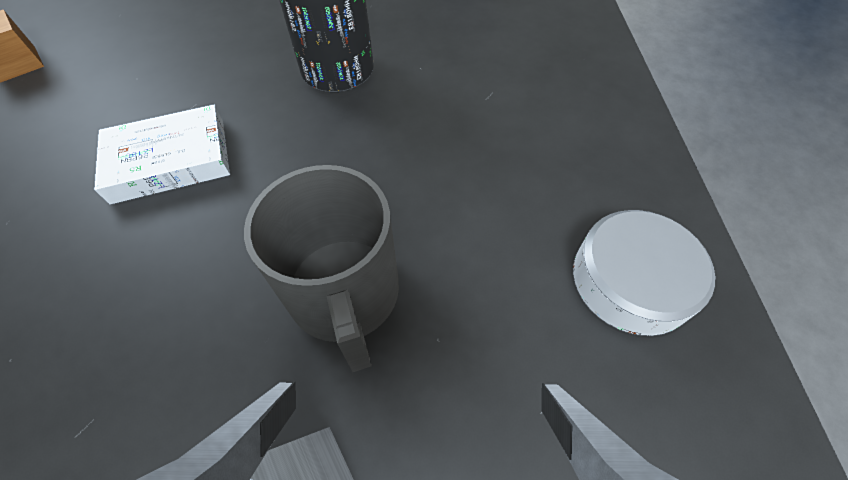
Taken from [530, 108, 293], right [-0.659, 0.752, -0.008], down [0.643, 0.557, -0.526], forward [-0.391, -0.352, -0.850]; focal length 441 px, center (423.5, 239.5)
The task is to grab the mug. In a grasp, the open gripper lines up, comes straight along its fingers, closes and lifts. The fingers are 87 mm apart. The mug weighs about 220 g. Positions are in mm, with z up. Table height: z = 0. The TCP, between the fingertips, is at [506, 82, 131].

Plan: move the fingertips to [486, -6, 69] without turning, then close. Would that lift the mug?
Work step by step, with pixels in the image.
Open fingertips: [250, 285] and [404, 286]
Their height above the table: 69 mm
Way in: clear.
The fingers overlap it by 21 mm from their tips.
Width at the pads: 53 mm
Once gripped, the pads press on it head-on.
Weight: about 220 g
Center of mass: [335, 271]
The pads can hold that.
Answer: Yes
